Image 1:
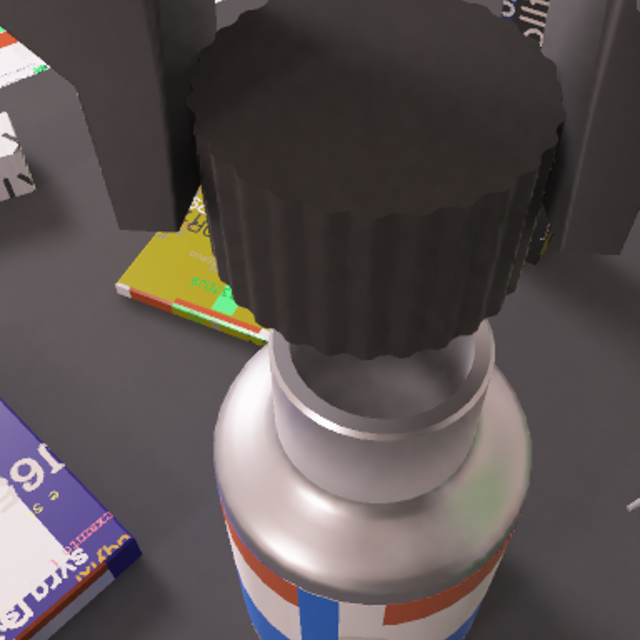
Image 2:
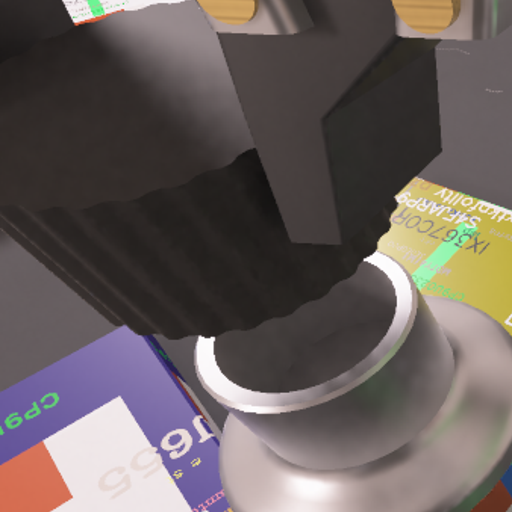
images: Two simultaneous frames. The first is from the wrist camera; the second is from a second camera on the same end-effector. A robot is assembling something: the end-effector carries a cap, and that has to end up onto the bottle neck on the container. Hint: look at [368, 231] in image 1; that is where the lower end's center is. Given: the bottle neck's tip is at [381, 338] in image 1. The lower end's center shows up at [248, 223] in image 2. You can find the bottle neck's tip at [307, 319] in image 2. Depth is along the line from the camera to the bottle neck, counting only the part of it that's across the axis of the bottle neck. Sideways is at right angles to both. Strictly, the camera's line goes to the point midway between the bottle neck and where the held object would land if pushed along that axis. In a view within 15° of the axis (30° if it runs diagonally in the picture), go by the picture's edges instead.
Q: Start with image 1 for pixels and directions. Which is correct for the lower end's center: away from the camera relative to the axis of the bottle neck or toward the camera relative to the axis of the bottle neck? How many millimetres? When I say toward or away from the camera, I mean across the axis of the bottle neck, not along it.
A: 4.0 mm away
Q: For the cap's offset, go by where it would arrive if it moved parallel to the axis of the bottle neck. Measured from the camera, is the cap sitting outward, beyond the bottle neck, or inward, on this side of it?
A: Outward
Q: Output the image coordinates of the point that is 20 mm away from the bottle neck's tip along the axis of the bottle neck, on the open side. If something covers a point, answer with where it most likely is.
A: [392, 220]
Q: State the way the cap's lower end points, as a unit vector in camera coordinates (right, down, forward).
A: [-0.02, 0.62, 0.78]
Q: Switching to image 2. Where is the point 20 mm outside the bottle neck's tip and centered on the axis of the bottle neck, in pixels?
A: [222, 213]
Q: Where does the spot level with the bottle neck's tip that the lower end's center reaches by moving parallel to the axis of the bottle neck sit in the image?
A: [304, 294]
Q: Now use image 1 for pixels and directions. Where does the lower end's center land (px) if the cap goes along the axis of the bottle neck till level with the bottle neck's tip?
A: [364, 310]
